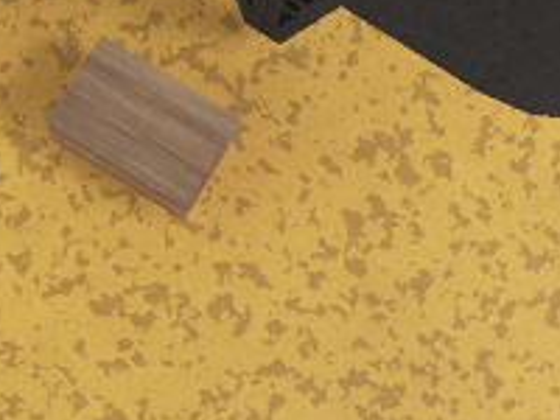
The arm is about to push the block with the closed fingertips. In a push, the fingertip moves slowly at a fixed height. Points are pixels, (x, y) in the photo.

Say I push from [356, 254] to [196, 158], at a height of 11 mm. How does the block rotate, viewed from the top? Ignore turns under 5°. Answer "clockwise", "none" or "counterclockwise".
none
